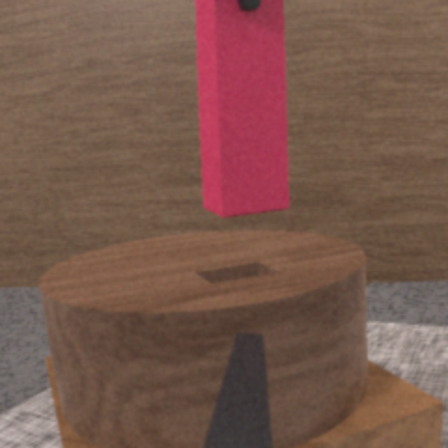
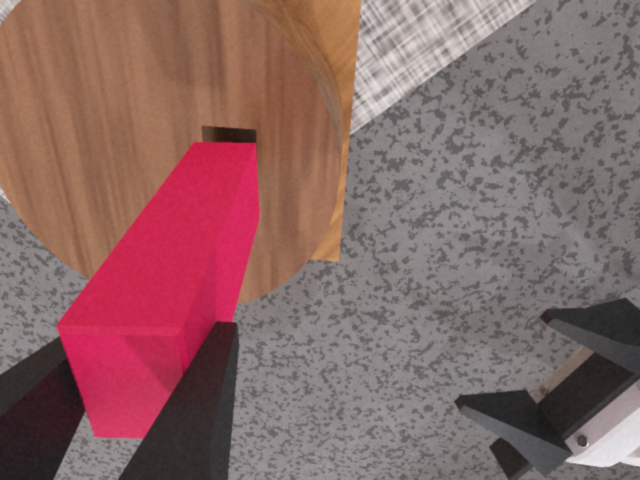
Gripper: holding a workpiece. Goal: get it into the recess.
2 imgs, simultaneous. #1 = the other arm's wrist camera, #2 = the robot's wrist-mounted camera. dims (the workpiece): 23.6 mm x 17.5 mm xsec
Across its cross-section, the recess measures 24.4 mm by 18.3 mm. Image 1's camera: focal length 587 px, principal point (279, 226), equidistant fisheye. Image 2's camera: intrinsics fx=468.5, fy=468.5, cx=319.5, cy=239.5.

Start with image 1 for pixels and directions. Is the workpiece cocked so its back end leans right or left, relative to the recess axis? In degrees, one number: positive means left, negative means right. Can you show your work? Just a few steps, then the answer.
Tip at (245, 209)
50 mm back along its center line: (240, 58)
If it were straight, that would be at (236, 59)
The difference has a component of 4.0 px right
At about 3.07 px/mm, that's 4.0 / 3.07 = 1.3 mm
Its back end leans asin(1.3 / 50) = 1° that way, so its tip points left
So: -1
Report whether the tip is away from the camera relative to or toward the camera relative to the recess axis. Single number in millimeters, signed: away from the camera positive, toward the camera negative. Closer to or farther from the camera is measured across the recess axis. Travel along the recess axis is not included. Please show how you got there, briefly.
Image 1: tip at (245, 209), recess at (235, 272)
Image 2: tip at (228, 180), recess at (230, 162)
Let g be the gap along the axis, d the offset away from image 1's camera, and s the offset to the right in image 1
s ≈ 4.9 mm
In image 1 it looks 20.6 mm out along the axis: 0.97 g + 0.25 d = 20.6
In image 2 it looks 2.4 mm across the axis (right is positive): -0.98 d - 0.21 s = 2.4
Solving: g = 22.1 mm, d = -3.5 mm
So: -3.5
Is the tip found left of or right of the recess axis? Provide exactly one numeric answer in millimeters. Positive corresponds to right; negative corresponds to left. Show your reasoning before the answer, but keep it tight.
Tip at (245, 209), recess at (235, 272)
Gap along the axis ≈ 22.1 mm
Pushed straight in, it lands at (250, 273)
Its miss has a component of 14.2 px right
Scale that way ≈ 2.9 px/mm
Offset = 14.2 / 2.9 = 4.9 mm
So: 4.9
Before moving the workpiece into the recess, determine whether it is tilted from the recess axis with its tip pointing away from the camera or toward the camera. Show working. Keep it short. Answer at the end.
If it were straight, the workpiece would be seen about 82° from end-on
It's seen about 79° from end-on
Its back end leans 82 - 79 = 3° toward the camera, so its tip points away from the camera
So: away
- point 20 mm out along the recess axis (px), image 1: (231, 215)
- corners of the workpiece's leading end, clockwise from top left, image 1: (206, 209), (264, 202), (286, 209), (224, 218)
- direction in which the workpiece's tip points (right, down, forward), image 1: [0.03, 0.97, 0.23]
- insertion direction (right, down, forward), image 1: [0.06, 0.98, 0.18]
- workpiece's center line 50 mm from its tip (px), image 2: (185, 276)
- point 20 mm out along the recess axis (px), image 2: (214, 186)
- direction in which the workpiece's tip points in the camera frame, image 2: [0.01, -0.50, 0.86]
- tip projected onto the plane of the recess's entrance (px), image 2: (244, 154)
